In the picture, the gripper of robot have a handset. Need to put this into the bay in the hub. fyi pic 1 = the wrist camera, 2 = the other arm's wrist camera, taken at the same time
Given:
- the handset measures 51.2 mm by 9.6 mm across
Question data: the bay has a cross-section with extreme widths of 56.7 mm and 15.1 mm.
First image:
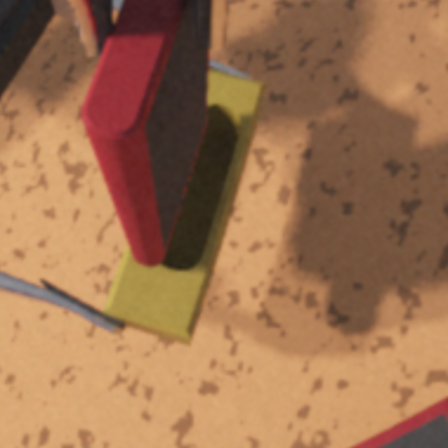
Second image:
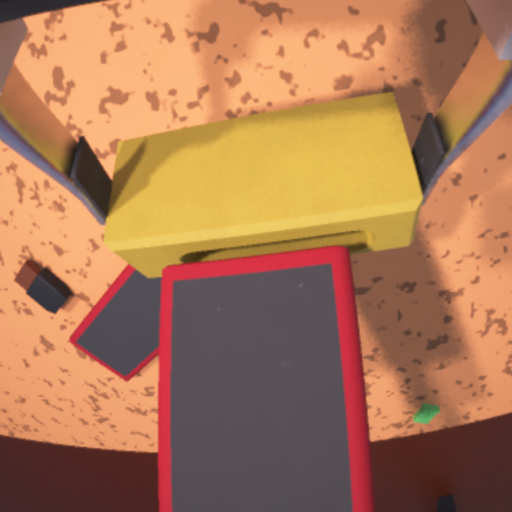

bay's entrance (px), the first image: x=199, y=185
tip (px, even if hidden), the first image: x=170, y=188
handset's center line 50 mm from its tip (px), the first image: x=166, y=134
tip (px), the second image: x=253, y=261
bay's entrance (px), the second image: x=276, y=252
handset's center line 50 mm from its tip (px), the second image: x=260, y=453
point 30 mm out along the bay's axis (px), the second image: x=282, y=356
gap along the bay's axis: 5.0 mm
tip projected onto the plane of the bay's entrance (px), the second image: x=252, y=244
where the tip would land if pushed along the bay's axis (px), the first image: x=170, y=193
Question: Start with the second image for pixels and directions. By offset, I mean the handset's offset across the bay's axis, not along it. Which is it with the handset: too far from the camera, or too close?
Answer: Too close to the camera, 6.7 mm.
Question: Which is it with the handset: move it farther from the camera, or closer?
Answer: Move it farther from the camera, 6.7 mm.
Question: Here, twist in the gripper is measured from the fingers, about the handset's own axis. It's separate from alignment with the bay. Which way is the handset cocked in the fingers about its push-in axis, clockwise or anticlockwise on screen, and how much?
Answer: clockwise, 20°
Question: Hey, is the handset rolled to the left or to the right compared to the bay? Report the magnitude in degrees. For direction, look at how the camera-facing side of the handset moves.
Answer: 0 deg
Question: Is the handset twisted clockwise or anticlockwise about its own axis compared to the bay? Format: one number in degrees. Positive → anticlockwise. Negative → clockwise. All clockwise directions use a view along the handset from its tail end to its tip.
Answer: 0
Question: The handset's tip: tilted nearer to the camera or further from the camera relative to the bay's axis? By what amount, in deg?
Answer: 0 deg
